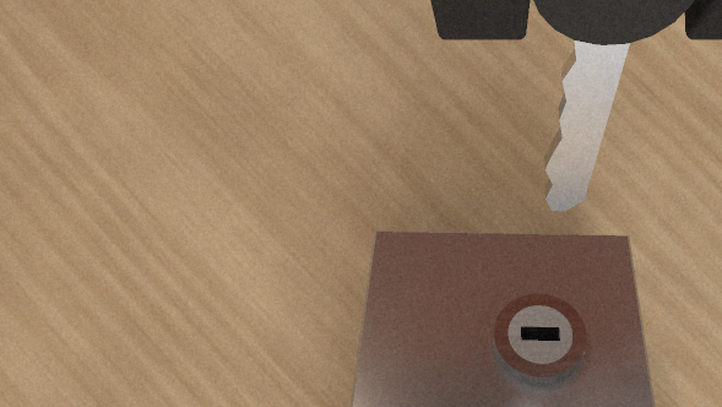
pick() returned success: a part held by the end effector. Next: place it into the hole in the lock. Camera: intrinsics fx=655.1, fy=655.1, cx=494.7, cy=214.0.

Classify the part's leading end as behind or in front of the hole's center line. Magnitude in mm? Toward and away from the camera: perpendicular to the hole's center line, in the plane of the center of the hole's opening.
Behind, 3.7 mm
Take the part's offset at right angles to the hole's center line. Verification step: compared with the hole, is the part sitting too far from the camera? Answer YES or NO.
YES
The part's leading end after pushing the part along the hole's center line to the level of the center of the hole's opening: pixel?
[539, 317]
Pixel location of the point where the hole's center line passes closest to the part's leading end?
[560, 223]
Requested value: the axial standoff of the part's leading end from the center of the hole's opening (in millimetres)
38.2 mm
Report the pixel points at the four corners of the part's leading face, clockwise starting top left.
[550, 198], [564, 199], [565, 211], [551, 210]
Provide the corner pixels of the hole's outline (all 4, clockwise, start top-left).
[520, 326], [559, 327], [560, 340], [521, 340]
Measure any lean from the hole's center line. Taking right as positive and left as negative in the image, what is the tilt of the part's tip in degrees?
-3°
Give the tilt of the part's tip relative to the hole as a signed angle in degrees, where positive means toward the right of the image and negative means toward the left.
-3°
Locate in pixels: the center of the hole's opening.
[540, 333]
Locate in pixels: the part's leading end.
[557, 205]
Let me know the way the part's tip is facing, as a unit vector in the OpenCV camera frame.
[-0.08, 0.61, 0.79]
